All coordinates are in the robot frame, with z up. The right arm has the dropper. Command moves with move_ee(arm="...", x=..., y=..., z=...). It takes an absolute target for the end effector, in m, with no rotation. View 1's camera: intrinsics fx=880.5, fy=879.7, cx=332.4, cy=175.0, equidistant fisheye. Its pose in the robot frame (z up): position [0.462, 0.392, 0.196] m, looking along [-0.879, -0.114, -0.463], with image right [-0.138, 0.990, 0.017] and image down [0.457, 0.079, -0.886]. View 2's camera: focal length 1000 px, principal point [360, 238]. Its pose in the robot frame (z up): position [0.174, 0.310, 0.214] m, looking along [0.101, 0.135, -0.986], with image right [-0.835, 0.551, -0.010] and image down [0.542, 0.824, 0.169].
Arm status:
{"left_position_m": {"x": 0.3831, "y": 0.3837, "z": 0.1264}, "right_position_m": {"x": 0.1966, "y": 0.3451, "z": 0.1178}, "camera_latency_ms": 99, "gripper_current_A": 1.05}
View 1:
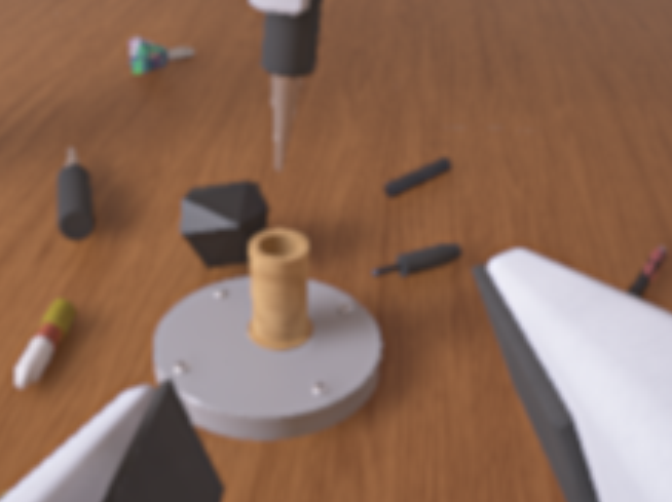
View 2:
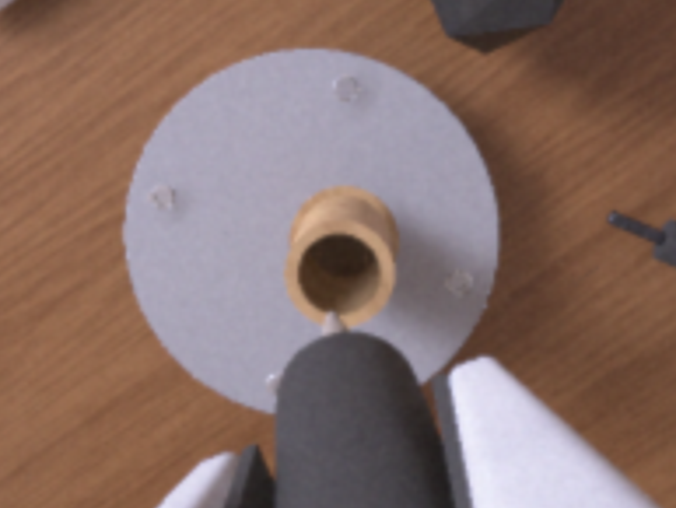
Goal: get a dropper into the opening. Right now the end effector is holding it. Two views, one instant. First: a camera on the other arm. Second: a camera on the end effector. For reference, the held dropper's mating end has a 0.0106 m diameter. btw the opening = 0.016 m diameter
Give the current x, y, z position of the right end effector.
{"x": 0.1966, "y": 0.3451, "z": 0.1178}
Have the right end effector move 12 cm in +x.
move_ee(arm="right", x=0.3166, y=0.3451, z=0.1178)
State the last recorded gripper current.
1.05 A
